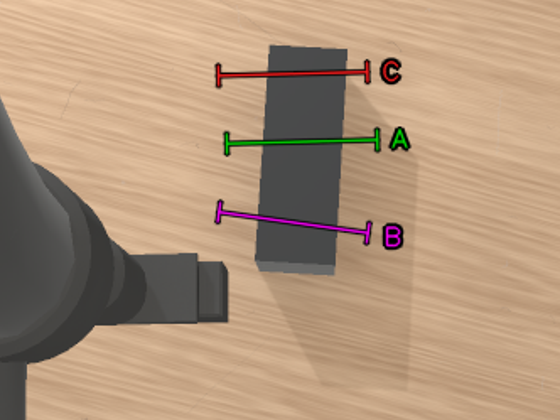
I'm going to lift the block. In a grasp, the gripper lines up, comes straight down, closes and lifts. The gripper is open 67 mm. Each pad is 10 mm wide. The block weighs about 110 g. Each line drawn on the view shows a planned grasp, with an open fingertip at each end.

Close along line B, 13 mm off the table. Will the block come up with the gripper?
Yes
